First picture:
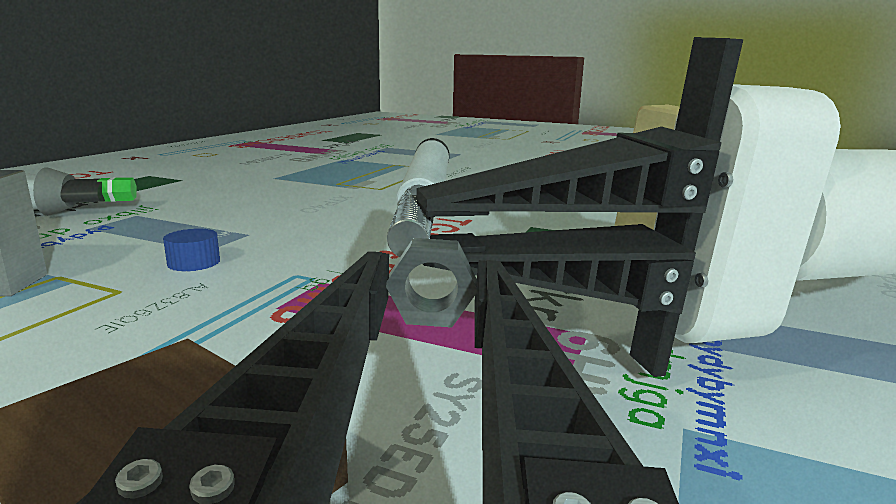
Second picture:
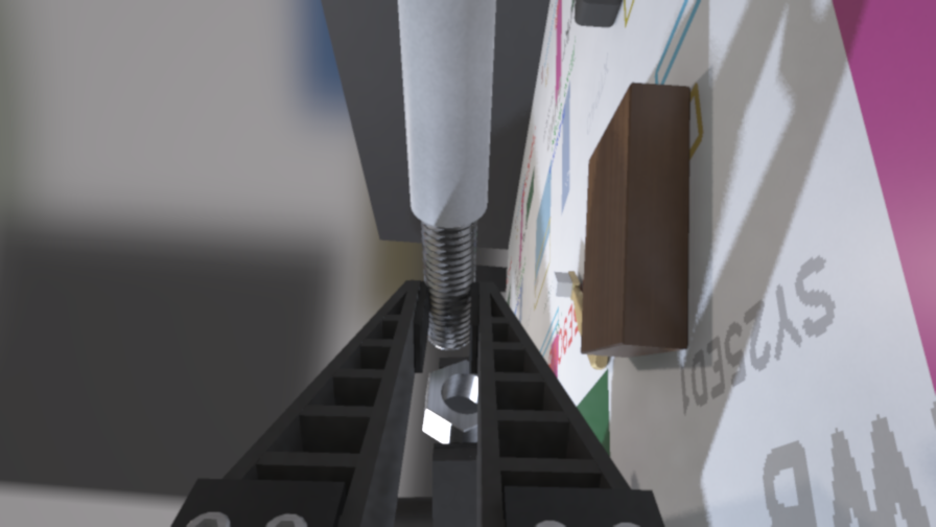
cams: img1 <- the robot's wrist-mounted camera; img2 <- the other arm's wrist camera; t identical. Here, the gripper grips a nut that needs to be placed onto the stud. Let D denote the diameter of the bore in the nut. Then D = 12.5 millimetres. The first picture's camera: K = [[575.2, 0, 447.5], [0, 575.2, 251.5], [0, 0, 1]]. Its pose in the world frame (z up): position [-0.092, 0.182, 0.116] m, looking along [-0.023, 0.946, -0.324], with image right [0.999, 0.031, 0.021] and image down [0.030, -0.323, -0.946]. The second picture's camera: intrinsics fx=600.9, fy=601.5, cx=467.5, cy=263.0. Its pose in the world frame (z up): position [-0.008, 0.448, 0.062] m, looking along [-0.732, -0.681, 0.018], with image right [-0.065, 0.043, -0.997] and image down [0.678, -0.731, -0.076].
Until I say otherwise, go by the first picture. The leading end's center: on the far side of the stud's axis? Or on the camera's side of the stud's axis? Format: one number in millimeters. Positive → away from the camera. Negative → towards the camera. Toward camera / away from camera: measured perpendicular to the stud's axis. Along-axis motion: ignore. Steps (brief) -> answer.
The first picture: leading end at x=433, y=275, stud at x=407, y=239
The second picture: leading end at x=465, y=393, stud at x=450, y=332
Let g be the gap along the axis, d the offset away from the first picture's camera, and s the offset to the right in the first picture
s ≈ 8.6 mm
In the first picture it looks 6.9 mm out along the axis: 0.35 g + 0.94 d - 0.07 s = 6.9
In the second picture it looks 15.6 mm out along the axis: 0.65 g - 0.08 d + 0.76 s = 15.6
Solving: g = 14.3 mm, d = 2.7 mm
Answer: 2.7
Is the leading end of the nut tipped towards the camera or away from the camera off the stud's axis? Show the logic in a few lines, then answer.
Leading end at x=433, y=275
10 mm back along its center line: x=431, y=287
If it were straight, that would be at x=430, y=292
The difference has a component of 4.6 px towards the camera
At about 3.84 px/mm, that's 4.6 / 3.84 = 1.2 mm
Its tail end leans asin(1.2 / 10) = 7° that way, so its leading end points away from the camera
Answer: Away
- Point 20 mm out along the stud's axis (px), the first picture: x=399, y=267
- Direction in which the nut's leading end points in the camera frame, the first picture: [0.02, -0.24, 0.97]
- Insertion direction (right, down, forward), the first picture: [0.03, -0.35, 0.94]
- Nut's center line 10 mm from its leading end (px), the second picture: x=460, y=415
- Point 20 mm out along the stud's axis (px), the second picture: x=450, y=380
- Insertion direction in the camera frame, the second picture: [0.01, -0.73, -0.68]
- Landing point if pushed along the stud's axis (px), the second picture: x=465, y=358
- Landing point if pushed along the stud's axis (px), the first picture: x=436, y=255
